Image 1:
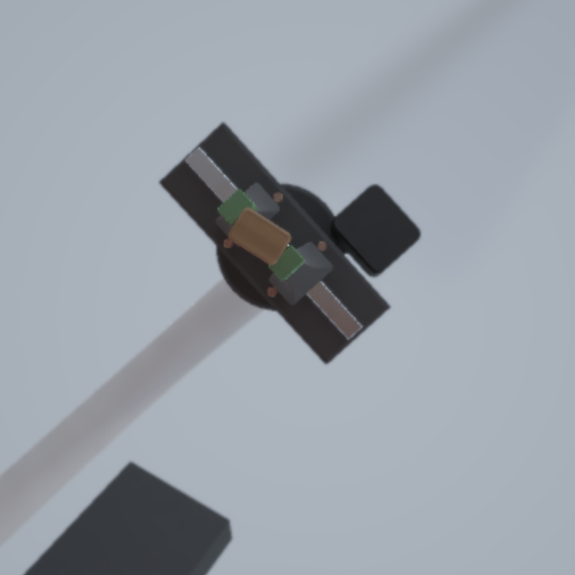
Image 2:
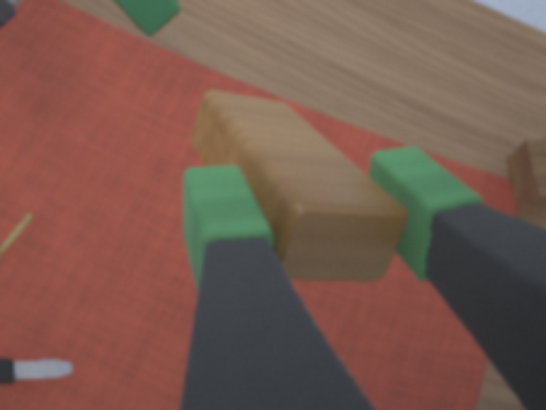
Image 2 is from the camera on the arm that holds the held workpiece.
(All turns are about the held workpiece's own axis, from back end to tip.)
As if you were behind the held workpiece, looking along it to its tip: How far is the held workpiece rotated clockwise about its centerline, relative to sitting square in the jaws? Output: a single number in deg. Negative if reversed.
15

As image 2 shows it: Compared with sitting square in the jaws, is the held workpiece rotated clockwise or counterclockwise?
clockwise

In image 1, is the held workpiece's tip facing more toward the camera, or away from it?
toward

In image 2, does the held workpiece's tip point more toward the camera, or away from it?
away

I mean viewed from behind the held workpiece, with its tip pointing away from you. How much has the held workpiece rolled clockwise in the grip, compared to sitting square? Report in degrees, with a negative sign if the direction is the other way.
15

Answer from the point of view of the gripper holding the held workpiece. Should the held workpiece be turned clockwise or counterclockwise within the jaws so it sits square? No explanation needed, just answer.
counterclockwise
